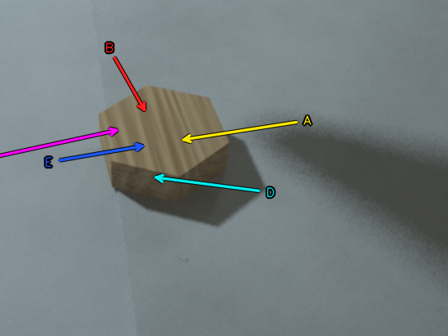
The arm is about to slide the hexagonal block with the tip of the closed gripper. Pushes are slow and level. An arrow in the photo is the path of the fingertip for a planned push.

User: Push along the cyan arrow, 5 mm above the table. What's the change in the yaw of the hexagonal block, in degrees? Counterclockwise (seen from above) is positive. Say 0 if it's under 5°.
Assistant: -24
